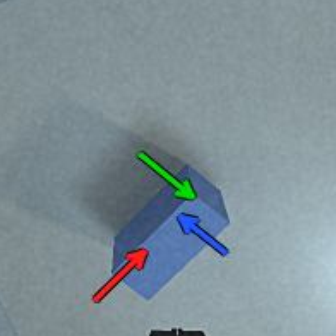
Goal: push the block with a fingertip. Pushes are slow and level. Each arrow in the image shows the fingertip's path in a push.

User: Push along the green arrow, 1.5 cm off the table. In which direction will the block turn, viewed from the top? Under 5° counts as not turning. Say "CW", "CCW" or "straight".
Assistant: CW
